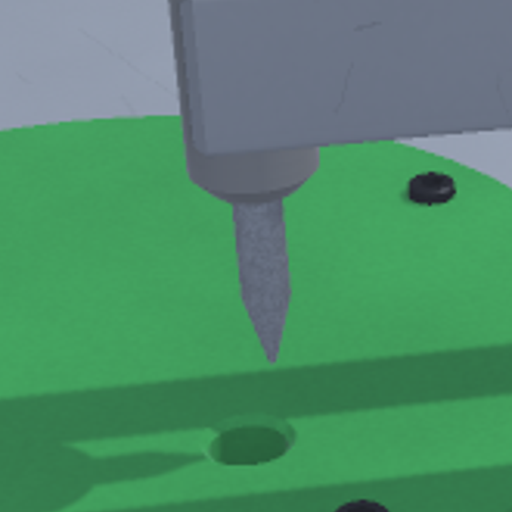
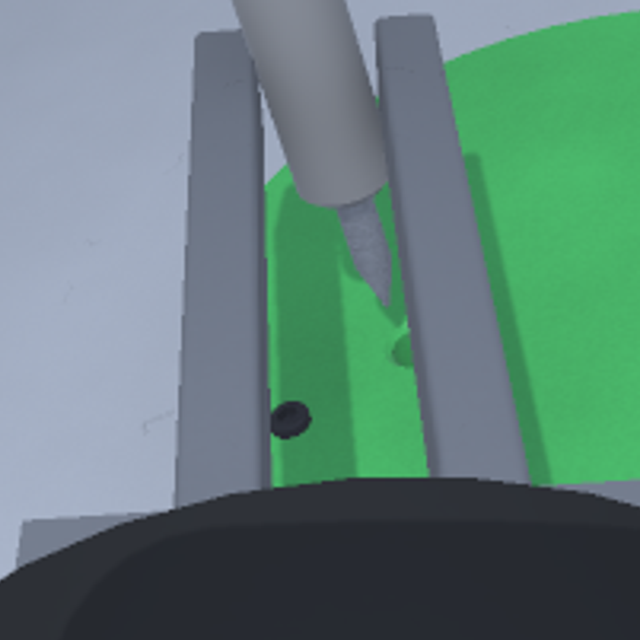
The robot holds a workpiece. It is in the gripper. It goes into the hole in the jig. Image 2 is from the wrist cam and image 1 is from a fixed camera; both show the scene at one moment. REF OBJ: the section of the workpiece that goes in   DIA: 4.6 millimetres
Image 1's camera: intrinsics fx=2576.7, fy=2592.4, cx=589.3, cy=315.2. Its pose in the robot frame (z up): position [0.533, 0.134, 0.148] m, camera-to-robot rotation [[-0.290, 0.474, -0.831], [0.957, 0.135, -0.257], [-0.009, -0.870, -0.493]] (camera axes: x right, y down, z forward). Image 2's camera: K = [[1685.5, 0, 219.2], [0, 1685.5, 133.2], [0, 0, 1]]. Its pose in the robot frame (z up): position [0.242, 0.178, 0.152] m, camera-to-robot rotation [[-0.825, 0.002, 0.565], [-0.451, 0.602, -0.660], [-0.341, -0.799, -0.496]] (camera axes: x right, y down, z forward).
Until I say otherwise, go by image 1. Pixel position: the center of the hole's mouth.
[247, 439]
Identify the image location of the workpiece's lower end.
[272, 361]
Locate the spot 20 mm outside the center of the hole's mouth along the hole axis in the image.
[231, 255]
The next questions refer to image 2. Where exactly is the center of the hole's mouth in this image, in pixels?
[418, 341]
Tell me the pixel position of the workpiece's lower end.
[387, 305]
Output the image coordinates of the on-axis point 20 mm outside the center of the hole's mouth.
[372, 220]
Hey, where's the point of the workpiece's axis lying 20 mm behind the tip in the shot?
[345, 174]
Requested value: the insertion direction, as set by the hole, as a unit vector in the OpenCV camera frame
[0.34, 0.80, 0.50]
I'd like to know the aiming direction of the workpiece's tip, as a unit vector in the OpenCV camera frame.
[0.30, 0.82, 0.49]
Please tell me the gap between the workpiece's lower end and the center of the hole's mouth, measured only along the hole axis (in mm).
9.2
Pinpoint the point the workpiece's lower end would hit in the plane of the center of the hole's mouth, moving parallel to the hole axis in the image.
[408, 359]
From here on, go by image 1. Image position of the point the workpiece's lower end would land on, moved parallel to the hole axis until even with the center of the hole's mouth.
[279, 444]
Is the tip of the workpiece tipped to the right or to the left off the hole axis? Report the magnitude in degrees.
1° right
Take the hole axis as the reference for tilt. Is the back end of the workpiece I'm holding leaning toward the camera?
No.
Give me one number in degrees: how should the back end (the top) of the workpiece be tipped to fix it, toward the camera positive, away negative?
+3°
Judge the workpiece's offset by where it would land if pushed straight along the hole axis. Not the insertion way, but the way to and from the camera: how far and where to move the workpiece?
1.5 mm farther from the camera
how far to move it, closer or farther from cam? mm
farther, 1.5 mm
